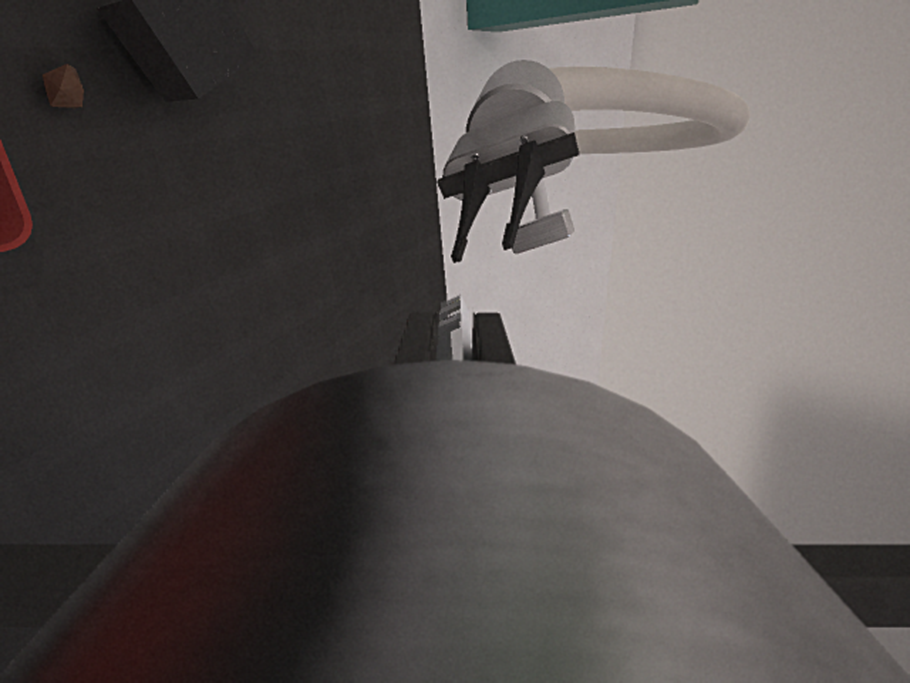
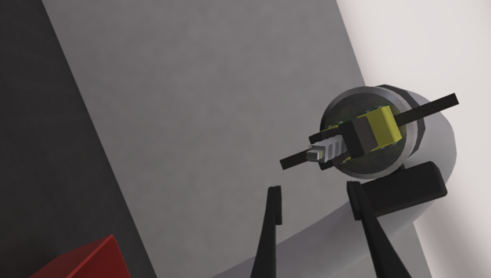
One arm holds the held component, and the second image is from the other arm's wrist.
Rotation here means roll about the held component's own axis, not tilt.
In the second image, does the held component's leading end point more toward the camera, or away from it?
Toward

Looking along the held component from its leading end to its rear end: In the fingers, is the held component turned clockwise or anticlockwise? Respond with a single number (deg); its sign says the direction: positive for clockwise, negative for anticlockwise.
25
